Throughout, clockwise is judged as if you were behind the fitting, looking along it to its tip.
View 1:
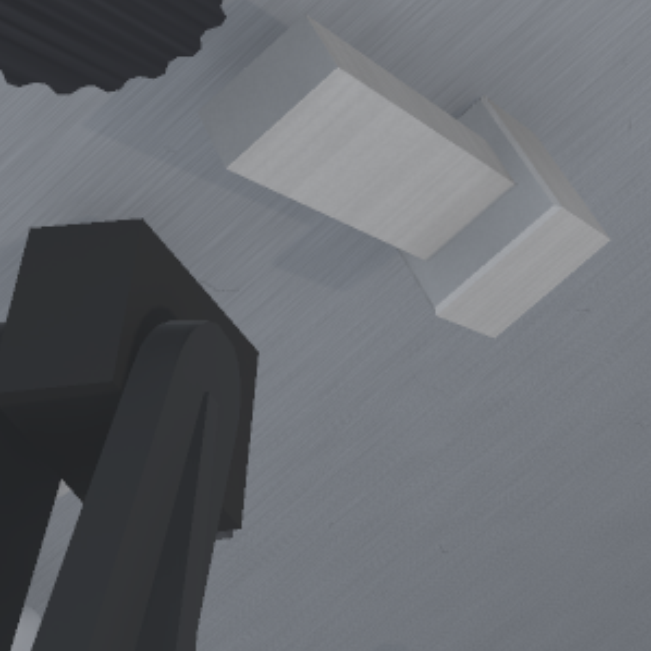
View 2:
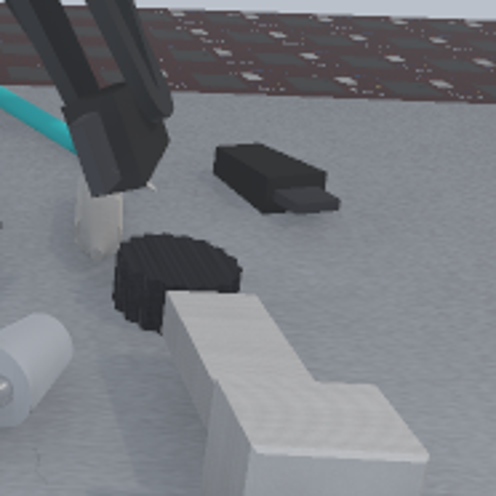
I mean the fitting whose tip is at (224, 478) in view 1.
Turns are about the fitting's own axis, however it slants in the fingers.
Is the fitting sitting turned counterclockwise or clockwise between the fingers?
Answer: Counterclockwise
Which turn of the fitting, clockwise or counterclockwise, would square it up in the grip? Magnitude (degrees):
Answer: 7° clockwise
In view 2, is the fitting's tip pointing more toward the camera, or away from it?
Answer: Toward
